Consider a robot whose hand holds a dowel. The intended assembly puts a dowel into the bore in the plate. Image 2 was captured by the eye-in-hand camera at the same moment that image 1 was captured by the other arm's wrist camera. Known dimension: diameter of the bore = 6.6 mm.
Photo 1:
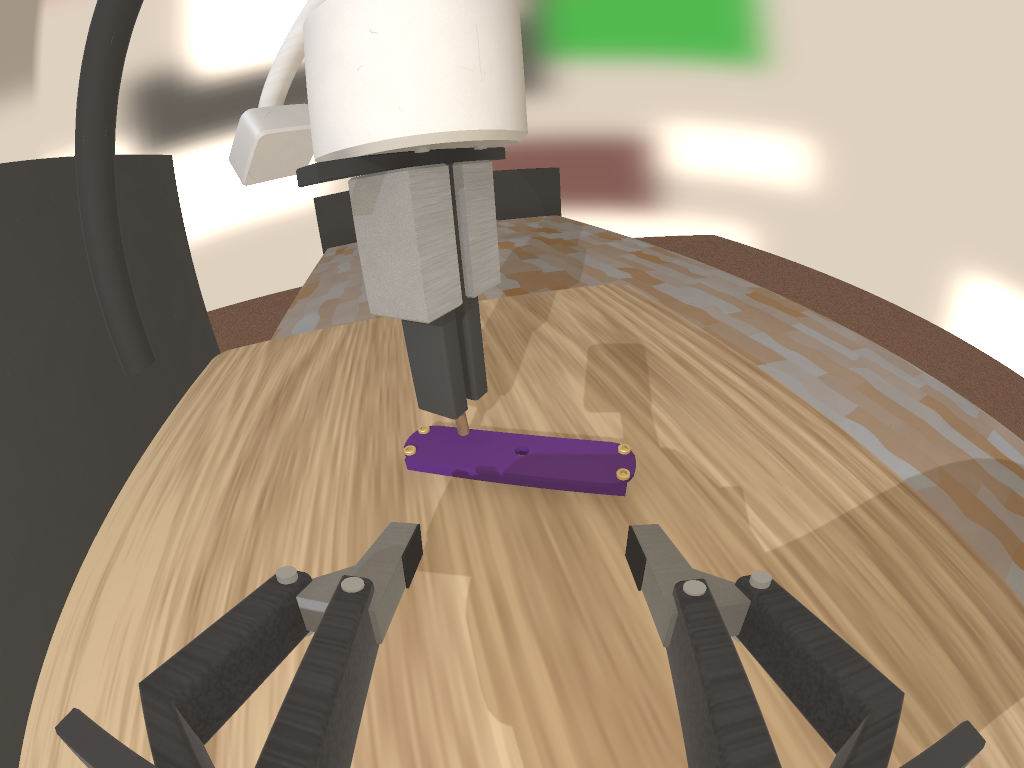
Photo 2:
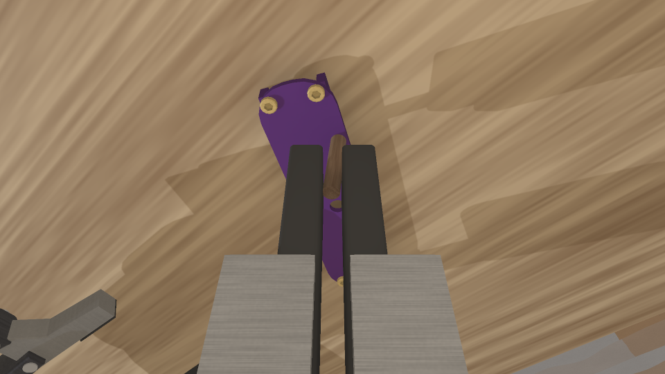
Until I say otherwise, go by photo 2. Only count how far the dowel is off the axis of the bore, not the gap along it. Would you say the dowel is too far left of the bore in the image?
No
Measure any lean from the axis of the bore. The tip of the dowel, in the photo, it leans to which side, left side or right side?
right
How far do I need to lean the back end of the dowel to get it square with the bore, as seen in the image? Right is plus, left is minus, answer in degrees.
5°
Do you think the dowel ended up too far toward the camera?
Yes
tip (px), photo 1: (463, 431)
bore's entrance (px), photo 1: (521, 450)
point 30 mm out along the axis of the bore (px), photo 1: (518, 394)
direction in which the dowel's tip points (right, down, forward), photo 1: [0.10, 0.81, 0.57]
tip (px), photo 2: (338, 140)
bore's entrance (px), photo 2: (337, 206)
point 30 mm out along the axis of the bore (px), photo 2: (338, 262)
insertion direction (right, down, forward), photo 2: [0.00, -0.64, 0.77]
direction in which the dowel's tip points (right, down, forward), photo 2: [0.09, -0.64, 0.76]
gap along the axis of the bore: 0 mm
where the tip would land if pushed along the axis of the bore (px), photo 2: (338, 140)
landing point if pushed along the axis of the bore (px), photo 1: (464, 432)
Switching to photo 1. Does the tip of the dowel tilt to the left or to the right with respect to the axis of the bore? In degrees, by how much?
3° right
